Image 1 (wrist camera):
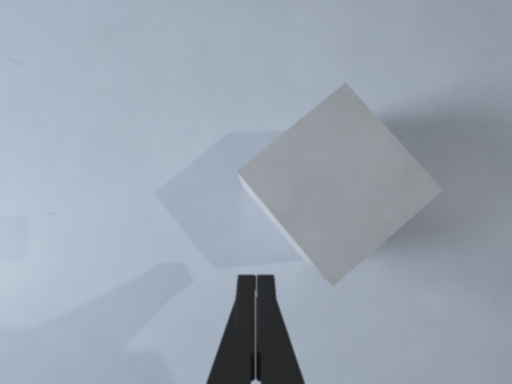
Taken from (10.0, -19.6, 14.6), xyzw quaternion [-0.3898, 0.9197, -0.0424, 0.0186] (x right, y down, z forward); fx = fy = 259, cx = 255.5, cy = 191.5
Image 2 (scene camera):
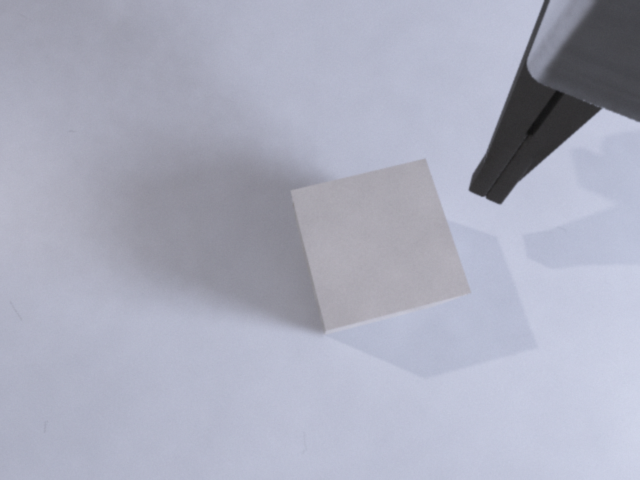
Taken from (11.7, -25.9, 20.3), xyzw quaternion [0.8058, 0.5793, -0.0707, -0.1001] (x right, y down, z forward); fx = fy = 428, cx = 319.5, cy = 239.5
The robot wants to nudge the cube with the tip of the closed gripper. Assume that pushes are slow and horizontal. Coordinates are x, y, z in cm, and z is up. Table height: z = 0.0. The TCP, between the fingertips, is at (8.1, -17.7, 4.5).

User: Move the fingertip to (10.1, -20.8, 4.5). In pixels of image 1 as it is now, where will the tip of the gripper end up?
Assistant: (276, 193)

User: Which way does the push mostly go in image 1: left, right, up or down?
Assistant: up

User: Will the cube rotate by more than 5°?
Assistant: Yes.

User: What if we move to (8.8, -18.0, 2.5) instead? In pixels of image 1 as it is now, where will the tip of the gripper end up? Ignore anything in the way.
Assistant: (249, 260)
